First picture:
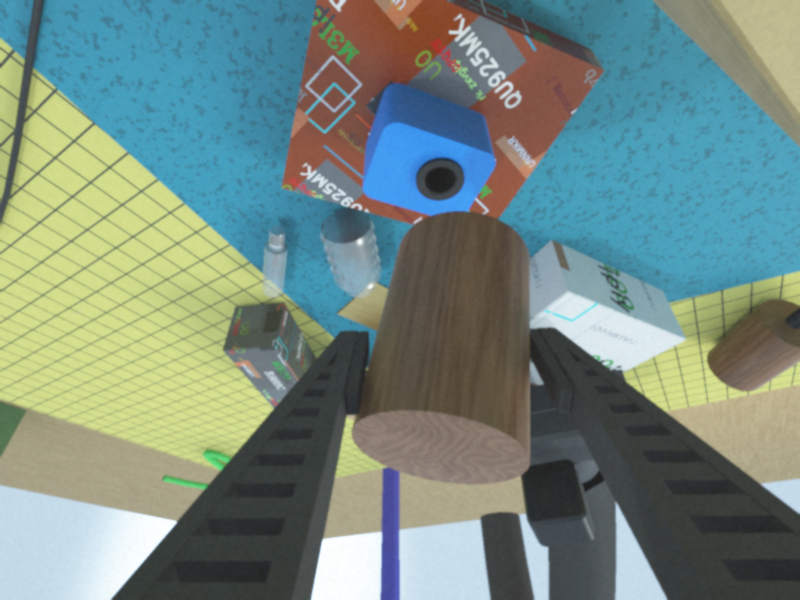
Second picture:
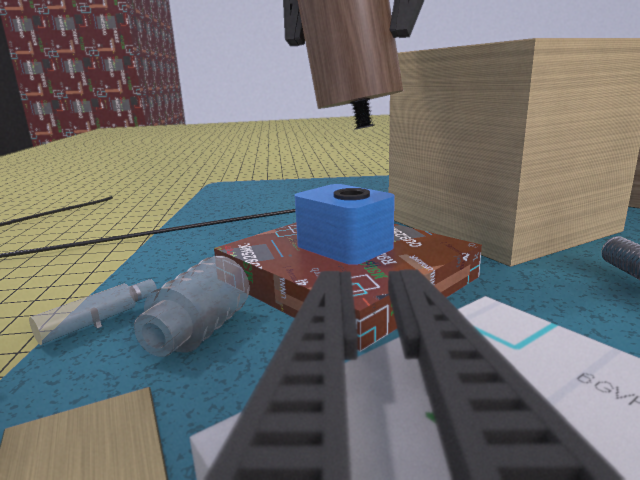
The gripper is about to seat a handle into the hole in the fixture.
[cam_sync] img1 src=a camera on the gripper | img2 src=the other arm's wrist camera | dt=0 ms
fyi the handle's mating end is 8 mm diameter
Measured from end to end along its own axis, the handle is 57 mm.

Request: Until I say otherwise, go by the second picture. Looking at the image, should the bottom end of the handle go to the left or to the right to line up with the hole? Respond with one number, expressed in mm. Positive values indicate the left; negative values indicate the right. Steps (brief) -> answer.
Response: Tip at [364, 127], hole at [351, 192]
Gap along the axis ≈ 24.5 mm
Pushed straight in, it lands at [365, 192]
Its miss has a component of 13.4 px to the right
Scale that way ≈ 2.57 px/mm
Offset = 13.4 / 2.57 = 5.2 mm
Final answer: 5.2
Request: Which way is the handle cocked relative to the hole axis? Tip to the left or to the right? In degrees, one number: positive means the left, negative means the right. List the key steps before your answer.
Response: Tip at [364, 127]
30 mm back along its center line: [350, 42]
If it were straight, that would be at [364, 40]
The difference has a component of 13.9 px to the left
At about 2.84 px/mm, that's 13.9 / 2.84 = 4.9 mm
Its rear end leans asin(4.9 / 30) = 9° that way, so its tip points to the right
Final answer: -9
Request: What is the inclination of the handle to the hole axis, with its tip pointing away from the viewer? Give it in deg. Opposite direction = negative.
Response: -5
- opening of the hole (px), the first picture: [440, 181]
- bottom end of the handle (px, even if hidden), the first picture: [465, 235]
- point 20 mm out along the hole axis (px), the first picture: [444, 228]
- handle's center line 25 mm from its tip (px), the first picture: [456, 310]
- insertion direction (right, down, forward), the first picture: [0.00, -0.79, 0.62]
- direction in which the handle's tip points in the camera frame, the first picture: [0.18, -0.76, 0.63]
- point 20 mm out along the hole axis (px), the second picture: [350, 140]
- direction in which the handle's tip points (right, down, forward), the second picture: [0.19, 0.95, 0.23]
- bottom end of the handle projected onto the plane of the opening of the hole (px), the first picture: [457, 177]
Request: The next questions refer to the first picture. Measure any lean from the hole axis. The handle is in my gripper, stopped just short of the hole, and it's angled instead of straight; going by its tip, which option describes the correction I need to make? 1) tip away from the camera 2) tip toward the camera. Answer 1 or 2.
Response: 2
